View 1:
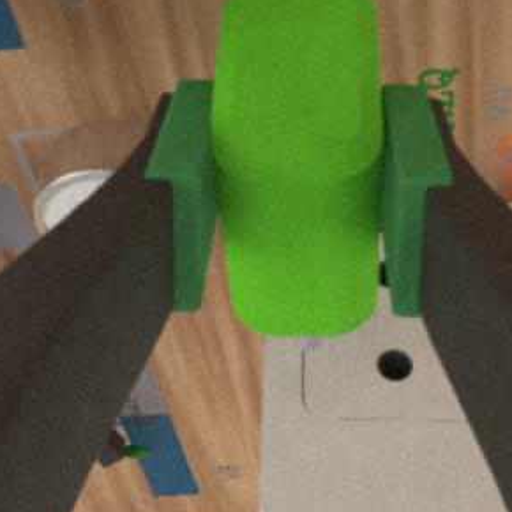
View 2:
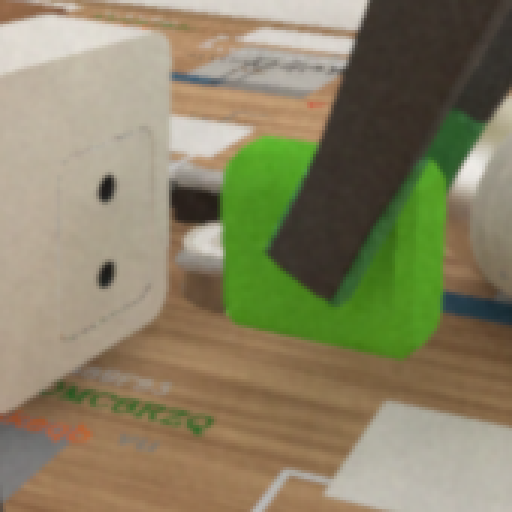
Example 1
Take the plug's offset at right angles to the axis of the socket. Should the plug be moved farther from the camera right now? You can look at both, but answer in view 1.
Yes
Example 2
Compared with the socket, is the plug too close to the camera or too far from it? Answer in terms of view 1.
Too close
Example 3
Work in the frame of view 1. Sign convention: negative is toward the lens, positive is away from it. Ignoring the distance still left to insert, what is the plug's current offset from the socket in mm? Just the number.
-1.6
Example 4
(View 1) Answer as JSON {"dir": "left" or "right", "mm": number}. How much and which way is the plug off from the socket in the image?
{"dir": "left", "mm": 14.8}
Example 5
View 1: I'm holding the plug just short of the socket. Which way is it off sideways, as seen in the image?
Left.
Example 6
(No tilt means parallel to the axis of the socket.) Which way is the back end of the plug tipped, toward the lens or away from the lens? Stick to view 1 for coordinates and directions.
Toward the lens
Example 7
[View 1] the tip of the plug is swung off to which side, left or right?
right
